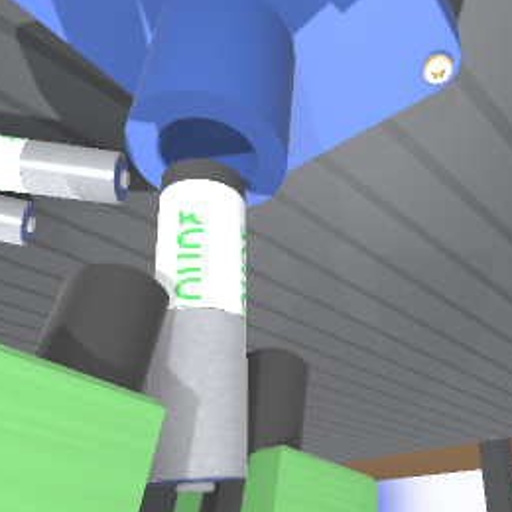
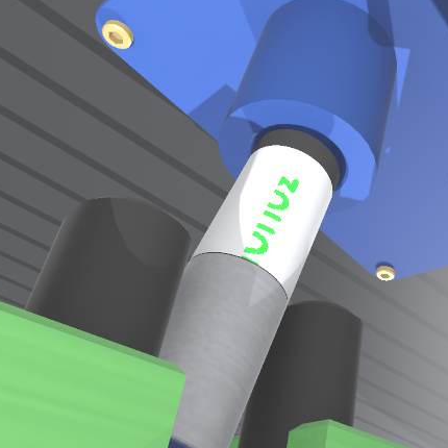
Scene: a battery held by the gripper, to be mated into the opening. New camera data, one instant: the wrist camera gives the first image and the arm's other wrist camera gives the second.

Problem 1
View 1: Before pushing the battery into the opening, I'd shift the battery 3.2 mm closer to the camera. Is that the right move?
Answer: No. Tilt the battery's rear end 7° left and 4° closer to the camera, pivoting on its tip. Then make that move, and slide it straight in.
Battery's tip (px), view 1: [204, 183]
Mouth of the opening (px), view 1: [208, 159]
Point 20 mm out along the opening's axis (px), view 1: [191, 254]
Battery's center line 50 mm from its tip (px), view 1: [195, 482]
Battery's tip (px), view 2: [298, 163]
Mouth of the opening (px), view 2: [297, 163]
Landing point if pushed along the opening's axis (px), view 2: [302, 151]
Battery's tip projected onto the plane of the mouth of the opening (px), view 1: [206, 171]
